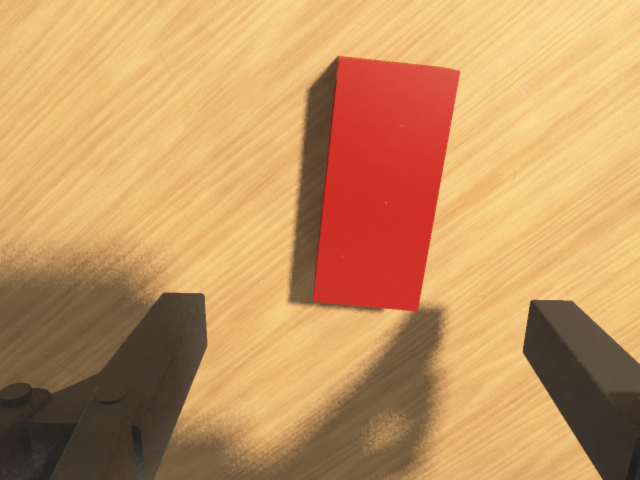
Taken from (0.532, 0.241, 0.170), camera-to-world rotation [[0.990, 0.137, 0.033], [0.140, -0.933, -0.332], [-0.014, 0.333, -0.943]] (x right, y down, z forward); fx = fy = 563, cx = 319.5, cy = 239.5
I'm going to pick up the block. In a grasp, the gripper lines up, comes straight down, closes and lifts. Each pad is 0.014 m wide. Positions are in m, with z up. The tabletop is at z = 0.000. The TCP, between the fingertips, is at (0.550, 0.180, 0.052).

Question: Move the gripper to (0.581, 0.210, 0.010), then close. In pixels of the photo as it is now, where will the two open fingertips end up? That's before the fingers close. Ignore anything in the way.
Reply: (350, 177) and (610, 181)

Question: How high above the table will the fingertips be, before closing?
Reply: 0.010 m

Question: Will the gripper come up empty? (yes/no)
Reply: yes
